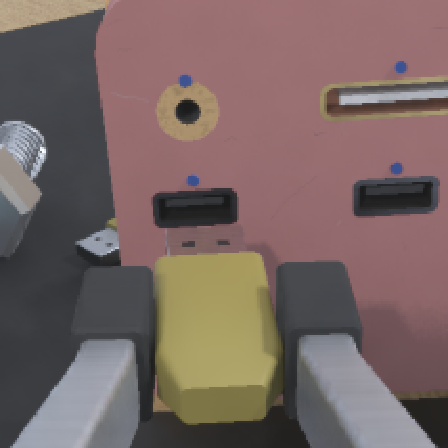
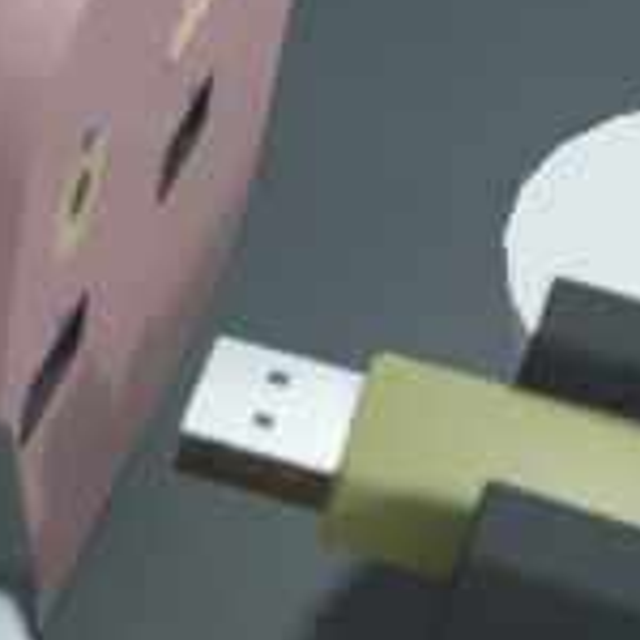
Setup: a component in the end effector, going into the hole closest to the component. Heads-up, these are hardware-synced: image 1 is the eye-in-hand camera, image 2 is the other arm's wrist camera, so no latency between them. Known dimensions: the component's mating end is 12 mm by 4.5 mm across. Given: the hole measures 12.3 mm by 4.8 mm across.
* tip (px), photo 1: (204, 238)
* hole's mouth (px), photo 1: (195, 208)
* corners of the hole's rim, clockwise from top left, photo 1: (157, 197), (230, 193), (232, 218), (160, 223)
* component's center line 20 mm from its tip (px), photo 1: (212, 305)
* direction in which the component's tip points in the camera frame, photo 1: [-0.05, -0.48, 0.88]
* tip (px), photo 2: (193, 400)
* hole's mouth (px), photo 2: (54, 368)
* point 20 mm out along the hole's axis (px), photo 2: (301, 449)
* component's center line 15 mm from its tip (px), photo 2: (386, 455)
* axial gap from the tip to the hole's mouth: 11.0 mm
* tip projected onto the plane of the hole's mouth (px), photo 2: (60, 357)
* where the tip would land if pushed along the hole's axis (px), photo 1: (204, 208)
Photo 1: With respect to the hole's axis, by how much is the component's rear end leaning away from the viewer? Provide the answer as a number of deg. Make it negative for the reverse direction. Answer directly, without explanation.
0
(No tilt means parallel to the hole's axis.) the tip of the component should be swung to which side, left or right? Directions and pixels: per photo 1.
right
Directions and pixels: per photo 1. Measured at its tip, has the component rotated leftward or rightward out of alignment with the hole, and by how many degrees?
Leftward, 3°
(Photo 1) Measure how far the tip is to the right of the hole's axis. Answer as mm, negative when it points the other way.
1.5
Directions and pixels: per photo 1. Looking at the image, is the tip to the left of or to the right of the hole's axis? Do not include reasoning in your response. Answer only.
right
